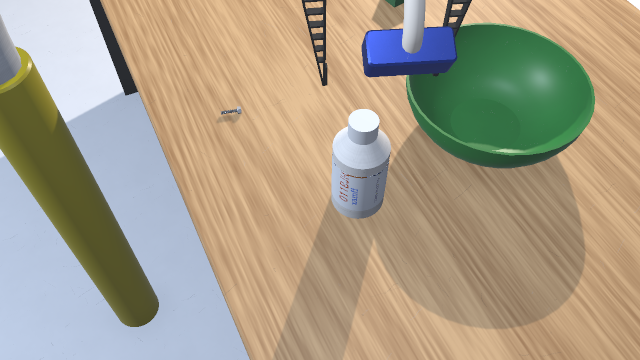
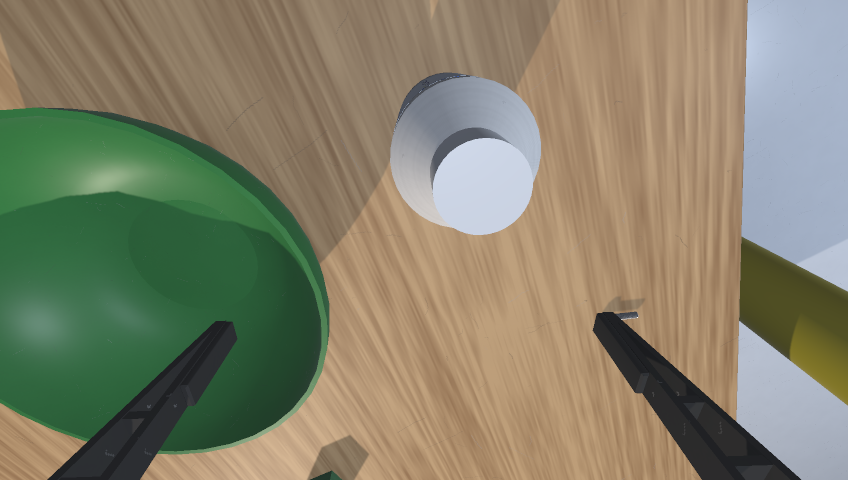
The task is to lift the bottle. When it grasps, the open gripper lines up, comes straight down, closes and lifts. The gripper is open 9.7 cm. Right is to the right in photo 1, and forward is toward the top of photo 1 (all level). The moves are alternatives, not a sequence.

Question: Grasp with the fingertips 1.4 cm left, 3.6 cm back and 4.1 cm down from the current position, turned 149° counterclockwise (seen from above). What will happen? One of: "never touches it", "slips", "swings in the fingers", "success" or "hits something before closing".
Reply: success

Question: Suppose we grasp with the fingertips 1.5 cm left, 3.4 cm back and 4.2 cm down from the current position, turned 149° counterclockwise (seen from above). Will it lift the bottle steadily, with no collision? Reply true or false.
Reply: true

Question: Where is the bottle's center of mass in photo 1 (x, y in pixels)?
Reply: (359, 167)

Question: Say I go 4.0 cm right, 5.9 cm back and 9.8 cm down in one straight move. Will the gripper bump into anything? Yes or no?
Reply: Yes

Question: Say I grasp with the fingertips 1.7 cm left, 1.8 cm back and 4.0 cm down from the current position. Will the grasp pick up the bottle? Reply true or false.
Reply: false

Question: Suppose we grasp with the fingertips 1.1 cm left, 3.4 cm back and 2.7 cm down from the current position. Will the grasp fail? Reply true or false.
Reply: false

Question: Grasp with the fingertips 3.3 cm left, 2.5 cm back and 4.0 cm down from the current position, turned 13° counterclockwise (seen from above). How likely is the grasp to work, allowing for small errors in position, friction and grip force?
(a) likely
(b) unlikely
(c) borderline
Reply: b

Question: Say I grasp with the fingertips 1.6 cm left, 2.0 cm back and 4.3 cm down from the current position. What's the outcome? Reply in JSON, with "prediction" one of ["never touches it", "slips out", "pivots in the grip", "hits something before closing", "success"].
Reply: {"prediction": "slips out"}

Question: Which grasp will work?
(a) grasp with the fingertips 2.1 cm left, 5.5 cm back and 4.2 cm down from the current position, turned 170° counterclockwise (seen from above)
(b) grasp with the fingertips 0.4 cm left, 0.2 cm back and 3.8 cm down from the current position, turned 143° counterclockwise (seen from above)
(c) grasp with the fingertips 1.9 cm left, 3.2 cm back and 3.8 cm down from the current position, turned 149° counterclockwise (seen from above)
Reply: (c)
